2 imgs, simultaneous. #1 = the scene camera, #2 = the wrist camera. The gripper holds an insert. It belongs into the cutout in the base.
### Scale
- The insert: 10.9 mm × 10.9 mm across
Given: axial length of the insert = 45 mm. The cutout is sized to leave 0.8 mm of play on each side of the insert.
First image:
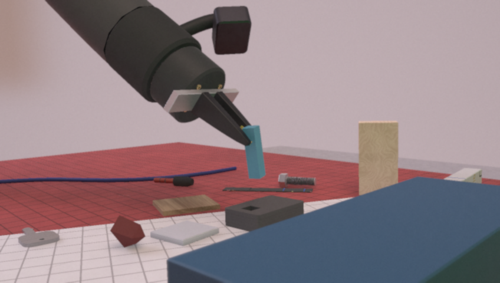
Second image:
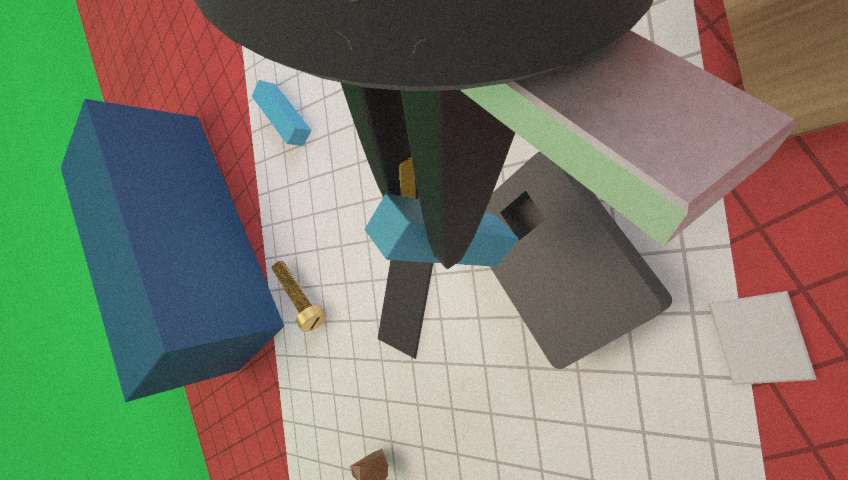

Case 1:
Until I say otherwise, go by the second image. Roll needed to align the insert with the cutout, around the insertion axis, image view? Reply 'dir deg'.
cw 15
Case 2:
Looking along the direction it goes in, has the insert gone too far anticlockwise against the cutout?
Yes
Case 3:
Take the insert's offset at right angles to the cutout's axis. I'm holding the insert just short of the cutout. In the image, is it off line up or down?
down
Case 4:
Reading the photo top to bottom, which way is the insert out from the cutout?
Toward the bottom
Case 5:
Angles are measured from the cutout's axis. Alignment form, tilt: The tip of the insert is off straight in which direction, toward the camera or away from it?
The tip is off straight by 4° toward the camera.
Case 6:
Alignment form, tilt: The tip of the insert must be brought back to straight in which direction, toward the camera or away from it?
The tip must be brought back 4° away from the camera.
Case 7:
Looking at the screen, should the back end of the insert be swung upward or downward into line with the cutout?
downward
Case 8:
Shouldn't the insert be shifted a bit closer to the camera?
No
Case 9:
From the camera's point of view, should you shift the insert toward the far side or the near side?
The far side
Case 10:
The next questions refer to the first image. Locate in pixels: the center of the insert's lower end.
x=257, y=176
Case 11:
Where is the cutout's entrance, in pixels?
x=250, y=208
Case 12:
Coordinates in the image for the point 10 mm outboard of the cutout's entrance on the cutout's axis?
x=250, y=196
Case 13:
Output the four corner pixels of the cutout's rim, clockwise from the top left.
x=240, y=208, x=250, y=205, x=261, y=207, x=251, y=210
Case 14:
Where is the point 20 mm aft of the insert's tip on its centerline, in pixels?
x=254, y=154
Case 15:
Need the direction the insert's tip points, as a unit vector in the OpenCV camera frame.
[0.13, 0.97, 0.21]
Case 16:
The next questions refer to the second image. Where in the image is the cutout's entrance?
x=522, y=215
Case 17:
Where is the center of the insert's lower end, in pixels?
x=496, y=240
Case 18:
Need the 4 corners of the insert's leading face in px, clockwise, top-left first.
x=495, y=215, x=519, y=238, x=497, y=266, x=475, y=243
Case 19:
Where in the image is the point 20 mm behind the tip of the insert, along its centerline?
x=453, y=235
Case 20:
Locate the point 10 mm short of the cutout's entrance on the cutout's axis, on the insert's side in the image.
x=508, y=215
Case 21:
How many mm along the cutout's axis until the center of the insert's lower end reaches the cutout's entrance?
26 mm
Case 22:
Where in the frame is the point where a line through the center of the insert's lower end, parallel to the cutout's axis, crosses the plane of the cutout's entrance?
x=535, y=237
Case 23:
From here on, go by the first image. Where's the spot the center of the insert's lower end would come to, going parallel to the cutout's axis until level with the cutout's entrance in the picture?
x=258, y=206
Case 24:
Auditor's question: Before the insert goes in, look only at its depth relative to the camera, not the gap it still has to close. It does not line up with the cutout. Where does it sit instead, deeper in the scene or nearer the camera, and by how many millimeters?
Deeper in the scene, 6 mm
